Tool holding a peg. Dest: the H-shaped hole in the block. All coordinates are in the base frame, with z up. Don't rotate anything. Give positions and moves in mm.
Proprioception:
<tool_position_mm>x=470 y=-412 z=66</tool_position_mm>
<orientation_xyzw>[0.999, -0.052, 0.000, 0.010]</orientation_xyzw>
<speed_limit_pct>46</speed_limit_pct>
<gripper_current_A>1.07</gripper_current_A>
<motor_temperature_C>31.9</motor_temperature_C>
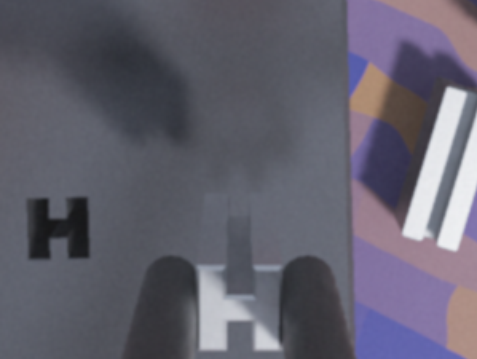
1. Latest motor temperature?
31.9 C
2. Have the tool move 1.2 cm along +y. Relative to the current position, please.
x=0 y=12 z=0
